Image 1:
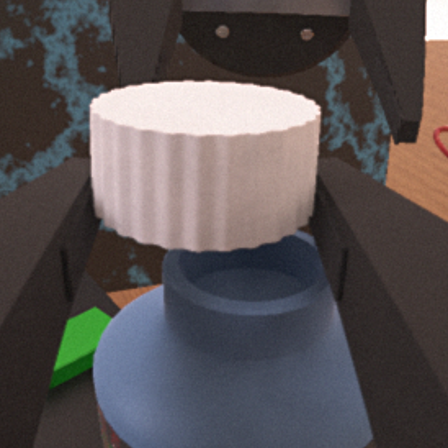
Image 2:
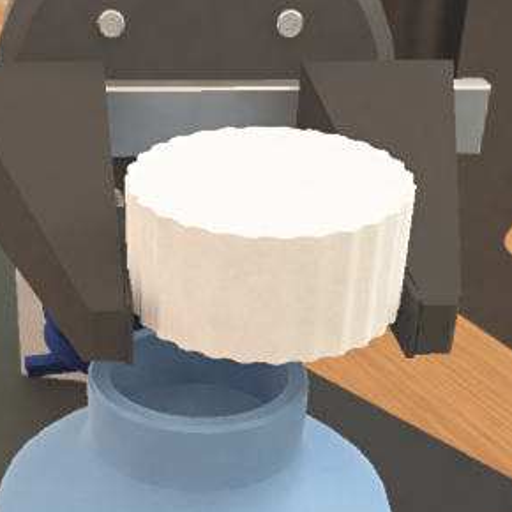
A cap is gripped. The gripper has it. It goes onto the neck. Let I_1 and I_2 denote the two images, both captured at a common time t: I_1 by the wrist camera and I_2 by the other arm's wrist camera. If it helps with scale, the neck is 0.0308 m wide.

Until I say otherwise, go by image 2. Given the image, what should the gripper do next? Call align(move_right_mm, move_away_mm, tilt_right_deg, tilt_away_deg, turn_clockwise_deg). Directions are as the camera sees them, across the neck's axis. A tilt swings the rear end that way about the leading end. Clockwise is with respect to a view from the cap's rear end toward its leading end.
align(-8.2, -1.3, 1, 3, 0)
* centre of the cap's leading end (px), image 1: [203, 201]
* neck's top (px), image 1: [251, 260]
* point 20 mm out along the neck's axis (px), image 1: [254, 152]
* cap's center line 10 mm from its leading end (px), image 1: [204, 143]
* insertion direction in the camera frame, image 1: [0.00, 0.96, 0.28]
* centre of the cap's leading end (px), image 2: [262, 293]
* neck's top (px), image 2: [198, 370]
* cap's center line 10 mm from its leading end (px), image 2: [266, 224]
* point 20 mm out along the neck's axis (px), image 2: [203, 235]
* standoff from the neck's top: 11 mm
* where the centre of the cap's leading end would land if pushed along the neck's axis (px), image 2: [256, 368]
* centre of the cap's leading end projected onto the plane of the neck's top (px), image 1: [203, 261]

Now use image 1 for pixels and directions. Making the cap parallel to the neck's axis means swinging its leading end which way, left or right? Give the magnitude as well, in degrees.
1 deg right
